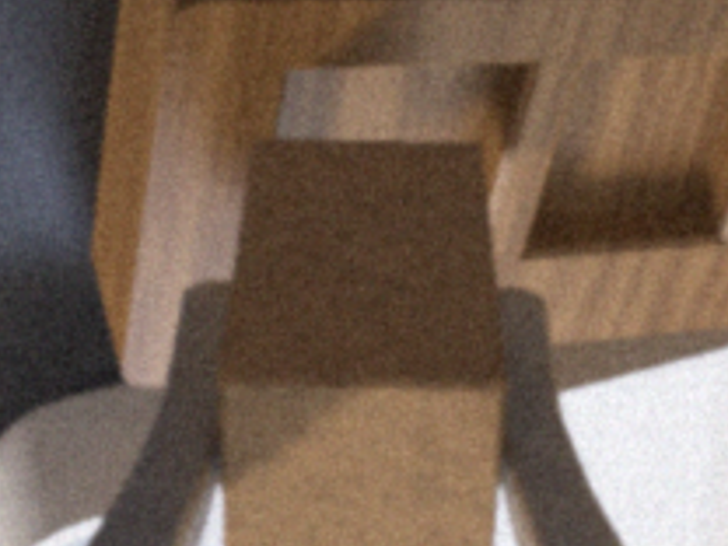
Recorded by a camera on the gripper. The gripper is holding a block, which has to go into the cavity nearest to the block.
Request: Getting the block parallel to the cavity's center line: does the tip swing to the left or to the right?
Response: Left

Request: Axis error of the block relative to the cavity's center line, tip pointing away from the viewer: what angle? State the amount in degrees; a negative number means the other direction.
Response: 15

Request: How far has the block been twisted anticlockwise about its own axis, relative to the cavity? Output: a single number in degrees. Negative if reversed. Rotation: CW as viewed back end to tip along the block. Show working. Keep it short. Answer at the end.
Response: Across its tip, its midline runs from x=260, y=229 to x=471, y=234
Matched to the cavity, that would run from x=261, y=216 to x=469, y=247
So it's rolled about 9° anticlockwise
So: 9

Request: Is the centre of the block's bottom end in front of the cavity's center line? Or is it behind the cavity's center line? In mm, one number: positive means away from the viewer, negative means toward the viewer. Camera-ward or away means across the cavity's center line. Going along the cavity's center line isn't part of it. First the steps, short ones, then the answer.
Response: Tip at x=365, y=232, cavity at x=390, y=173
Gap along the axis ≈ 9.2 mm
Pushed straight in, it lands at x=339, y=176
Its miss has a component of 20.5 px toward the viewer
Scale that way ≈ 6.62 px/mm
Offset = 20.5 / 6.62 = 3.1 mm
So: -3.1

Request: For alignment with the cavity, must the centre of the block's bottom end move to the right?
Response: Yes
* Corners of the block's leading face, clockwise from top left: x=258, y=139, x=476, y=144, x=466, y=319, x=261, y=314
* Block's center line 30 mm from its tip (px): x=361, y=432
